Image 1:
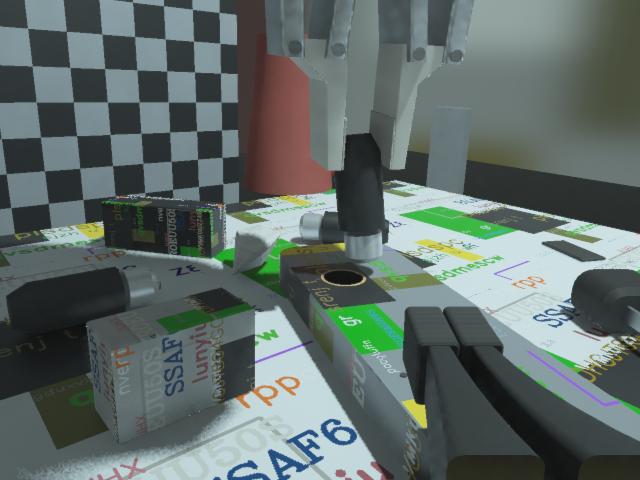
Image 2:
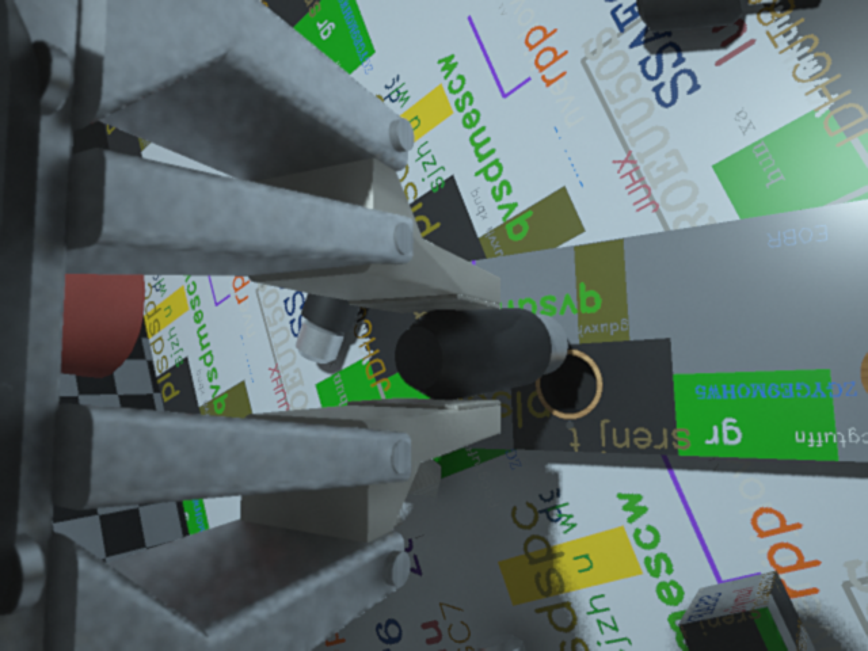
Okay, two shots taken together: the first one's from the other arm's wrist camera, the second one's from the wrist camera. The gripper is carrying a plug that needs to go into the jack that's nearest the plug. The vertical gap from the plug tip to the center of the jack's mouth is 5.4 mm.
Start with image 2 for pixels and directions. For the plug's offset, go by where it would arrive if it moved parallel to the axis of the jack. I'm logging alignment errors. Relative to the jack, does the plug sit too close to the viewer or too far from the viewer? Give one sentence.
It sits too far from the viewer.
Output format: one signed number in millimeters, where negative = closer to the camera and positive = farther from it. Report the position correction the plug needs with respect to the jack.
-4.7
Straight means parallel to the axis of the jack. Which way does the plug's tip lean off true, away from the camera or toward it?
Toward
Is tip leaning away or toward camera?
toward
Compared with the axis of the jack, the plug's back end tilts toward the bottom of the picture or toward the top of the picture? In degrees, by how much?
6° down
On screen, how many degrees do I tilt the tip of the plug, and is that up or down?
6°, down
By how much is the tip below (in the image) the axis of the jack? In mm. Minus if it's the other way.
-10.4
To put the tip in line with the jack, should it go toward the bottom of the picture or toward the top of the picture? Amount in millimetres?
10.4 mm down
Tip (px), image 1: (364, 259)
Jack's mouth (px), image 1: (343, 277)
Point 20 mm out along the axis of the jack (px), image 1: (345, 230)
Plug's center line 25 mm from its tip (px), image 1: (360, 200)
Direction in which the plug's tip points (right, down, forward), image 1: [0.09, 0.97, 0.20]
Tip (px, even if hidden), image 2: (544, 343)
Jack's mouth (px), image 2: (567, 383)
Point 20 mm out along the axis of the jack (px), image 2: (537, 385)
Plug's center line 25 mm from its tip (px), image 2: (491, 349)
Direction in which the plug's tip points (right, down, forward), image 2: [0.63, -0.03, 0.78]
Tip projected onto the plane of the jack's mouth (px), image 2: (552, 344)
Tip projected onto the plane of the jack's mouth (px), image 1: (363, 271)
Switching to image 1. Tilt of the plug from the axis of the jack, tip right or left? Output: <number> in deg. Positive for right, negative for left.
7
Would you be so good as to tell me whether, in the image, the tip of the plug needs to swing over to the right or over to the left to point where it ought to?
It needs to swing 7° over to the left.
